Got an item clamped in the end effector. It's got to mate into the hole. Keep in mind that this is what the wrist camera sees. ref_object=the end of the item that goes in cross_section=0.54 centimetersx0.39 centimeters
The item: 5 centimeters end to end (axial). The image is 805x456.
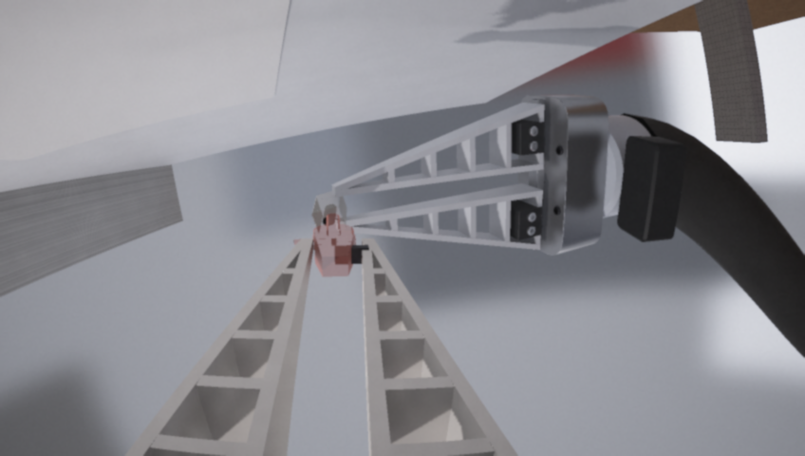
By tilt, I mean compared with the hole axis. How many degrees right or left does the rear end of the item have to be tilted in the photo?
3.0° left.
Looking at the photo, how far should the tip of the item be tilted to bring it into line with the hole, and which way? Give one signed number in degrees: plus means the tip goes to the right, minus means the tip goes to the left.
3.0°
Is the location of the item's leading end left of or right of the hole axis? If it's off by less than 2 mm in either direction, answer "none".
none
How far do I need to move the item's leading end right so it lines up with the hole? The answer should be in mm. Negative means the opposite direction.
-1.5
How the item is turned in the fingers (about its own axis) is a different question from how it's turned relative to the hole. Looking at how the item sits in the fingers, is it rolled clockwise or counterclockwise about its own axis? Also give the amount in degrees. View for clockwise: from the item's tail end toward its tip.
Counterclockwise, 0.1°
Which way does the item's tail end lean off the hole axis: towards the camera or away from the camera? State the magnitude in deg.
Towards, 4.3°
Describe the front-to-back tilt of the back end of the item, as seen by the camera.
Leaning toward the camera
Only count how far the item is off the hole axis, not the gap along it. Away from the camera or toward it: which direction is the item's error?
Toward the camera.
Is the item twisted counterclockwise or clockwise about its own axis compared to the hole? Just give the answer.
Clockwise
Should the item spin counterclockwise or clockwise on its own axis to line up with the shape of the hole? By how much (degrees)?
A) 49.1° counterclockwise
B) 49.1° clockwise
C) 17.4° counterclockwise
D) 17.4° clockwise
C
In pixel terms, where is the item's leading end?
(332, 217)
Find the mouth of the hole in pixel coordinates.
(328, 221)
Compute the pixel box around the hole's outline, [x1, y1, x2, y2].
[322, 216, 335, 226]
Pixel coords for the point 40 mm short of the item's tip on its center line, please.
(334, 254)
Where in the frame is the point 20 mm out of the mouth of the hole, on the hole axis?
(325, 240)
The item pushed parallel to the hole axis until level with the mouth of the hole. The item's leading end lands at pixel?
(333, 210)
